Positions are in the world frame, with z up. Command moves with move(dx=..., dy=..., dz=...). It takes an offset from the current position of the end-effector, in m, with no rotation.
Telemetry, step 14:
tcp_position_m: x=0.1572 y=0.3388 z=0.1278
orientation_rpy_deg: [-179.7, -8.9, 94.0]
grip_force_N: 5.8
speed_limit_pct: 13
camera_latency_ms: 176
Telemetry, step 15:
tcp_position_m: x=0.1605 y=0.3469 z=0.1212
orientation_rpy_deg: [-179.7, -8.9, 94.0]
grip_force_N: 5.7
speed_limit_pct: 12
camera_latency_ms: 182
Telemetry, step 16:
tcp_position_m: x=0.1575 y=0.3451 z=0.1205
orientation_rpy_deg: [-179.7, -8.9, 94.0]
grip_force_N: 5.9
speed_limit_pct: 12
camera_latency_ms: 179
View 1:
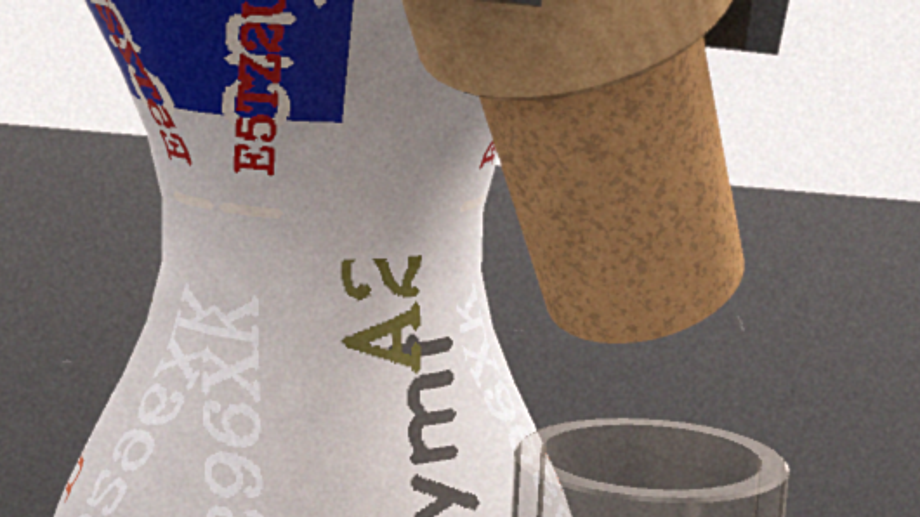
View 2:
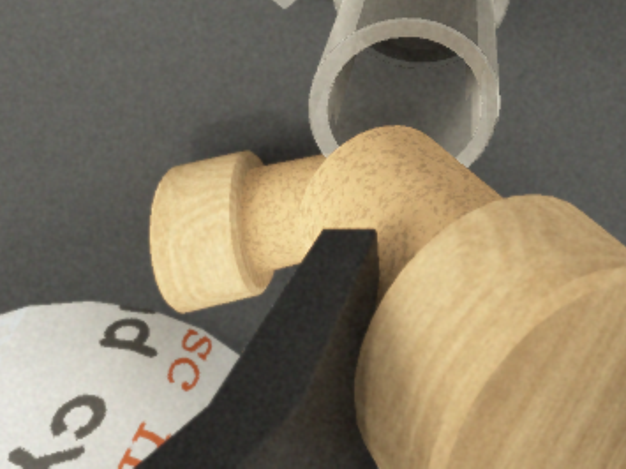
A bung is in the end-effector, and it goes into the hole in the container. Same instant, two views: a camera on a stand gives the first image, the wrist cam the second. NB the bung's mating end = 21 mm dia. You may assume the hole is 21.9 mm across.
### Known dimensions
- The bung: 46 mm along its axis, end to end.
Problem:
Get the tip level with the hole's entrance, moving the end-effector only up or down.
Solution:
move(dx=0.0000, dy=0.0000, dz=-0.0166)

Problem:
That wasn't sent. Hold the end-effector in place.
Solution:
move(dx=0.0000, dy=0.0000, dz=0.0000)

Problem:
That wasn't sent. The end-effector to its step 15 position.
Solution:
move(dx=0.0030, dy=0.0018, dz=0.0007)
